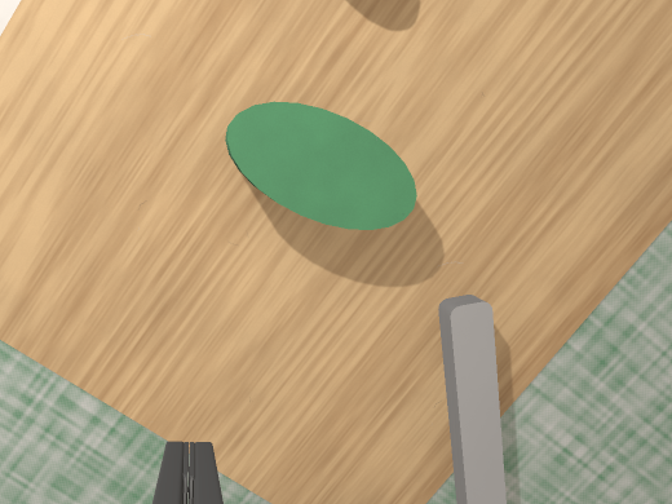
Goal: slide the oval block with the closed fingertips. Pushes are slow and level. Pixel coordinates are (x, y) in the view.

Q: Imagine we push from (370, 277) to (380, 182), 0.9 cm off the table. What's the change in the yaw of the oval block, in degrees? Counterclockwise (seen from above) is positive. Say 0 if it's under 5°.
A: 23
